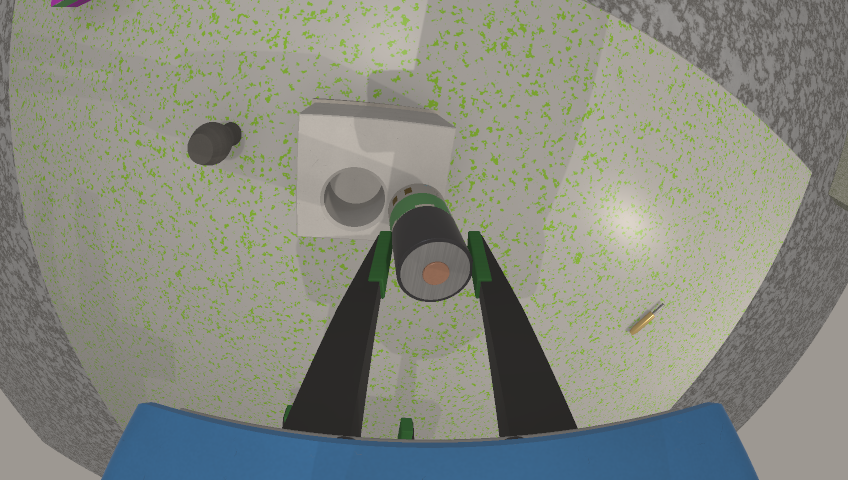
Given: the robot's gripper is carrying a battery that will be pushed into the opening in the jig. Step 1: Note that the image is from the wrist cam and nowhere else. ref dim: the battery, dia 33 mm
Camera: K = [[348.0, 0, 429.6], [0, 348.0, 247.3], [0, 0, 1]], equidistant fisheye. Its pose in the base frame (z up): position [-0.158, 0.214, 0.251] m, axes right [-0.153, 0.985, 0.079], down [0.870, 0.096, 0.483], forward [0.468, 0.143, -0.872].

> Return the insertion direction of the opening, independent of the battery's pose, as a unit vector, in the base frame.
[0.00, -0.09, -1.00]

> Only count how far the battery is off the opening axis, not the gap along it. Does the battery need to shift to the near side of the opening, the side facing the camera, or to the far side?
near

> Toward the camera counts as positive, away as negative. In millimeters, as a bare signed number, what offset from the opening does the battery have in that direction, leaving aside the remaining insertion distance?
-8.8

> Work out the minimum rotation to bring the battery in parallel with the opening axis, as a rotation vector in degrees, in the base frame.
[0, -2, 0]

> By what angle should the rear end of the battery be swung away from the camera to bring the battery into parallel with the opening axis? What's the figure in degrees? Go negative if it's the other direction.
-2

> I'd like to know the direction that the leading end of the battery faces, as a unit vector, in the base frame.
[-0.03, -0.09, -1.00]

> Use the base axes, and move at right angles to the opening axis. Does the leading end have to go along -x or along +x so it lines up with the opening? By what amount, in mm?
0.7 mm -x
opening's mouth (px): [354, 200]
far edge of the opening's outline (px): [359, 228]
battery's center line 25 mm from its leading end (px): [423, 231]
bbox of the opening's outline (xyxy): [323, 170, 385, 228]
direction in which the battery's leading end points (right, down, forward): [-0.16, -0.52, 0.84]
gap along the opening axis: 6.6 mm
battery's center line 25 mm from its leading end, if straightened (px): [423, 229]
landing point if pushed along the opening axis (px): [415, 205]
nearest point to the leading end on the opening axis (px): [353, 204]
